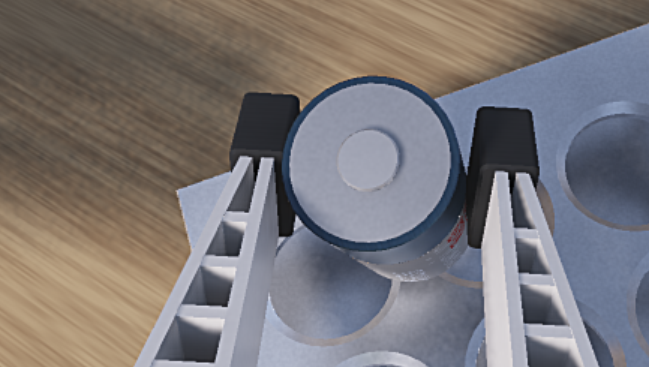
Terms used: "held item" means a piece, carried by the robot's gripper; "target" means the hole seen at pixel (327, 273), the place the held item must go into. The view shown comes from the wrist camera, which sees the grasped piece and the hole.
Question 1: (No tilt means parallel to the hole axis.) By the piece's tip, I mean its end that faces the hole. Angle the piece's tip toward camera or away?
toward
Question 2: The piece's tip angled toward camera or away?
away
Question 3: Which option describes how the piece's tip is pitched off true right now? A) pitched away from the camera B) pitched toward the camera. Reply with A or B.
A
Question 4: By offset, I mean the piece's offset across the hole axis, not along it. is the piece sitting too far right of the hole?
yes
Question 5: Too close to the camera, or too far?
Too far.
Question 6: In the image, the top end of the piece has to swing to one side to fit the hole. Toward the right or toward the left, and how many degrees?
Toward the right, 6°
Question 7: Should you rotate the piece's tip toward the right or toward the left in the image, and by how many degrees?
Toward the left, 6°
